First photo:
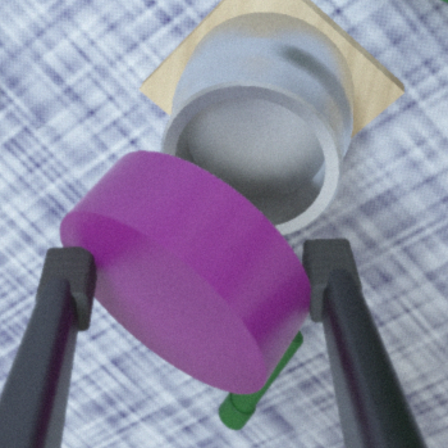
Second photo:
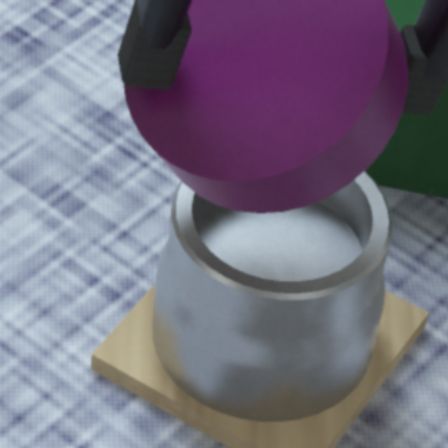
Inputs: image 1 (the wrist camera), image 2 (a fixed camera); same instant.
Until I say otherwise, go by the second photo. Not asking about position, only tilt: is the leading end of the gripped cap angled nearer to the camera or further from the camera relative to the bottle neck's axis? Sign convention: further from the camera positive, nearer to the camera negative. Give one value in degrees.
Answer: 25
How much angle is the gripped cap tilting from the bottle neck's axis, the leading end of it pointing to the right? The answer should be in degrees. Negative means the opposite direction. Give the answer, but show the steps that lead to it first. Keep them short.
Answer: Leading end at [277, 90]
10 mm back along its center line: [263, 69]
If it were straight, that would be at [282, 52]
The difference has a component of 16.6 px to the left
At about 5.09 px/mm, that's 16.6 / 5.09 = 3.3 mm
Its tail end leans asin(3.3 / 10) = 19° that way, so its leading end points to the right
=> 19
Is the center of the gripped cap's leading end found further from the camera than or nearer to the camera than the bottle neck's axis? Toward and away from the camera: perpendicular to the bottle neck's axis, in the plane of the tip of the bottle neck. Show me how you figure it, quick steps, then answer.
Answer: The second photo: leading end at [277, 90], bottle neck at [282, 212]
The first photo: leading end at [207, 240], bottle neck at [249, 164]
Let g be the gap along the axis, d the offset away from the second photo's camera, and s the offset to the right in the second photo
s ≈ -5.0 mm
In the second photo it looks 24.3 mm out along the axis: 0.69 g + 0.72 d + 0.01 s = 24.3
In the first photo it looks 18.3 mm out along the axis: 0.55 g - 0.83 d + 0.07 s = 18.3
Solving: g = 34.7 mm, d = 0.5 mm
=> further
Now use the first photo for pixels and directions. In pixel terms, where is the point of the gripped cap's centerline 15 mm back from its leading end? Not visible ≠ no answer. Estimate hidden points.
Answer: [166, 293]
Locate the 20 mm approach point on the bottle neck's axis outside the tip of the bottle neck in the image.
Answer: [238, 210]
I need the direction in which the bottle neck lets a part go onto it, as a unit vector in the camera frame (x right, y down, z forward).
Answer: [0.15, -0.40, 0.90]
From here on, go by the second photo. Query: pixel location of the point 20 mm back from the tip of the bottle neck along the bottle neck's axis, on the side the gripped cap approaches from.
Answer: [292, 147]
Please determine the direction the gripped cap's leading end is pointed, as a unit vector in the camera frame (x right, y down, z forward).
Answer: [0.39, 0.28, 0.88]
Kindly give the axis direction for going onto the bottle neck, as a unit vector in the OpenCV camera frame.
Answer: [-0.01, 0.63, 0.78]
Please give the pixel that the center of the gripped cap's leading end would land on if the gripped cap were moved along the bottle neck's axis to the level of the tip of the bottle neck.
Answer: [259, 207]
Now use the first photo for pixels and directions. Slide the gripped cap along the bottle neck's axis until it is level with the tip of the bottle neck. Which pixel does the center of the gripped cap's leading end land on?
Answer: [232, 156]
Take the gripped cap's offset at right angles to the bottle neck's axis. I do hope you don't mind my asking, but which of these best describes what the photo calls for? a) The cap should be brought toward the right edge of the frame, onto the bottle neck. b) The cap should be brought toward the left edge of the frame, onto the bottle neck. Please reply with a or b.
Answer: a
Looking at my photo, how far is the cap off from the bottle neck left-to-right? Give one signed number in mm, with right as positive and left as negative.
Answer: -4.9 mm
